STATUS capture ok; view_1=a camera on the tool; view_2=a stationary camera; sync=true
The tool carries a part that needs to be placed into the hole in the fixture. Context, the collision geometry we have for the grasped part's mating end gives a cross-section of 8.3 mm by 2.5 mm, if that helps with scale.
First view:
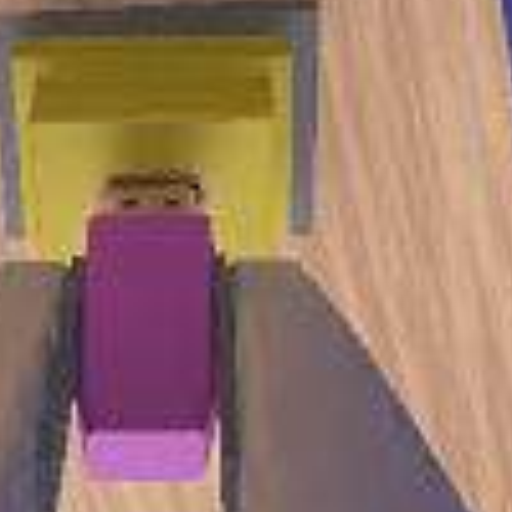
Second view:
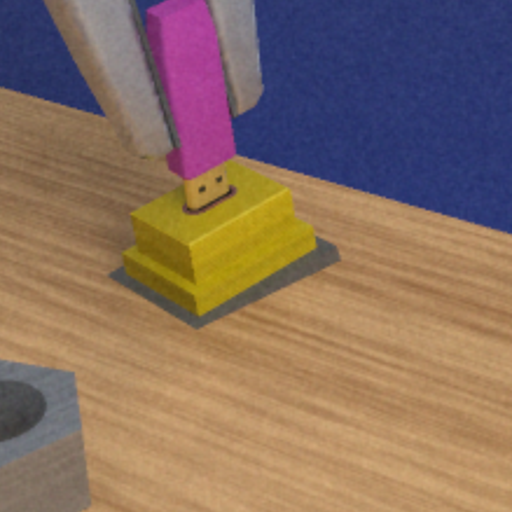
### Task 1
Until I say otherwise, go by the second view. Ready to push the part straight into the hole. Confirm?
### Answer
Yes. It's lined up and straight, so slide it straight in.
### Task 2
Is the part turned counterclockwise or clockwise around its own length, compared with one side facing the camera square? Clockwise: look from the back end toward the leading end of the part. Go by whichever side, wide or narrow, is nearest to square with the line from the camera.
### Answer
Counterclockwise
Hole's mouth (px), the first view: x=153, y=195
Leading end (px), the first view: x=151, y=196
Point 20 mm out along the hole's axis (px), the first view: x=149, y=324
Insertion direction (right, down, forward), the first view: [-0.01, -0.54, 0.84]
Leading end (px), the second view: x=208, y=199
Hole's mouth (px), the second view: x=209, y=199
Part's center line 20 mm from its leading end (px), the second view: x=190, y=94
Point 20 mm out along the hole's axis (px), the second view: x=191, y=95
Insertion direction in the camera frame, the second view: [0.17, 0.85, 0.49]
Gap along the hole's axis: 0 mm
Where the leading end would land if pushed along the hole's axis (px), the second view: x=208, y=199
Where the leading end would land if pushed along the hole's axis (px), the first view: x=151, y=195
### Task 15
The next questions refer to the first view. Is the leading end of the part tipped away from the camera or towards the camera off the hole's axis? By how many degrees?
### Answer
0 degrees
